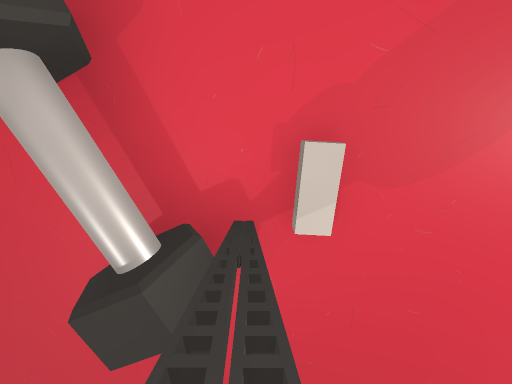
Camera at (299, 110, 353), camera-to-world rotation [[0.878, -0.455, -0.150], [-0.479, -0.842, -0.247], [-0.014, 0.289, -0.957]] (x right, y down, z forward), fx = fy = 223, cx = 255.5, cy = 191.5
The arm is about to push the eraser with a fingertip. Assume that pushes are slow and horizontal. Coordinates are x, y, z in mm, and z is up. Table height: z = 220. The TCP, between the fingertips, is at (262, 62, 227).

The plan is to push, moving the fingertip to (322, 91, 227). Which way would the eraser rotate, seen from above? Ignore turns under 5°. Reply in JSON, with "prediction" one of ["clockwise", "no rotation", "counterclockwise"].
{"prediction": "clockwise"}
